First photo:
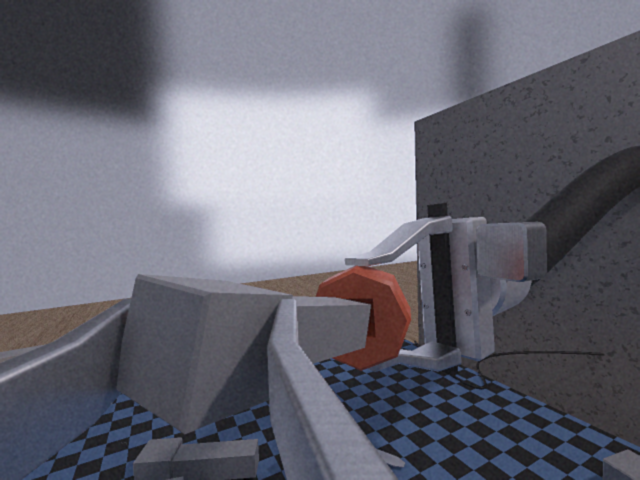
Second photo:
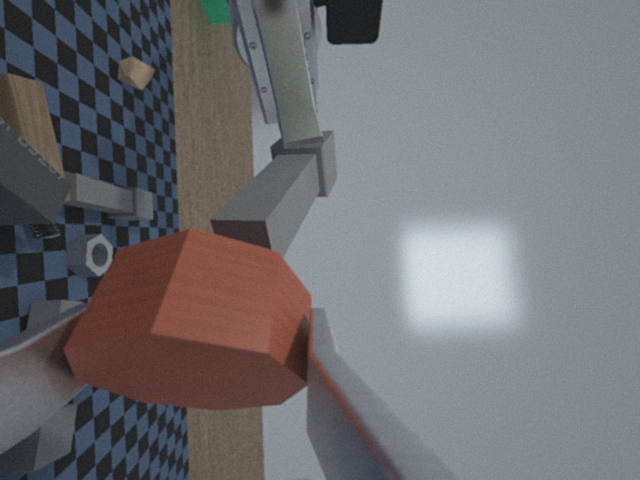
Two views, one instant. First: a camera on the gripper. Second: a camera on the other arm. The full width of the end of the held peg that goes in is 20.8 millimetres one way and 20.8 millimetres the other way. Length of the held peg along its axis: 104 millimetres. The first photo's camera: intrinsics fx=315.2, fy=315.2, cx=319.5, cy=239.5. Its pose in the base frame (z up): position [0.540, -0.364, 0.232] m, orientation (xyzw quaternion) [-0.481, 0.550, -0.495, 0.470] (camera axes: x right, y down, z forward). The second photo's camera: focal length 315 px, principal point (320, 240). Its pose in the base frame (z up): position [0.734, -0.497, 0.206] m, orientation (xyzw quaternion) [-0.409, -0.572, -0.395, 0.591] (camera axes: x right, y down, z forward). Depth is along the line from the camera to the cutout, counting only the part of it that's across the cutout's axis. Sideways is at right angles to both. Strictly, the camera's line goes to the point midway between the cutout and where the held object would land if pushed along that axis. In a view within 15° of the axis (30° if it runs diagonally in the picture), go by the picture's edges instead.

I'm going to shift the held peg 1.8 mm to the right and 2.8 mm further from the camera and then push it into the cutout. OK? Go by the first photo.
No. Swing the held peg's back end 20° to the right and 3° further from the camera, pivoting on its tip. Turn it 10° anticlockwise, as seen from its back end. Then make that move, and guide it straight in.

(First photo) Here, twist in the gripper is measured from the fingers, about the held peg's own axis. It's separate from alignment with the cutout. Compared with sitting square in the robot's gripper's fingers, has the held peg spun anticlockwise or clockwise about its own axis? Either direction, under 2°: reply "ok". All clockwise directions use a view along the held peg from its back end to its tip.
clockwise
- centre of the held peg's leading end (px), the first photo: (349, 321)
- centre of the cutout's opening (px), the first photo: (354, 317)
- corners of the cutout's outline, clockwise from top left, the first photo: (334, 299), (372, 298), (375, 337), (337, 336)
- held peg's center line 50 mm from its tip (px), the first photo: (291, 328)
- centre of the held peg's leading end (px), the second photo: (243, 245)
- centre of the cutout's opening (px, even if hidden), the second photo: (223, 289)
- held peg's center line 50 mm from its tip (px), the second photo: (286, 189)
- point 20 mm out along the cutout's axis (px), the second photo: (235, 241)
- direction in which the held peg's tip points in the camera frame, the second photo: [-0.22, 0.53, -0.82]
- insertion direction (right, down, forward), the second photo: [-0.01, 0.76, -0.65]
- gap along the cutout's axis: 18.2 mm
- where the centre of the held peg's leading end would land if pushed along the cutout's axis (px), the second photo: (234, 289)
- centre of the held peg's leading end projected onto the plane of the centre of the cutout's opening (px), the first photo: (354, 312)

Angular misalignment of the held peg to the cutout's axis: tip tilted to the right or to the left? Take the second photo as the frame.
left

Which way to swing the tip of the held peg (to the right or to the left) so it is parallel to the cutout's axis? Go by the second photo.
right
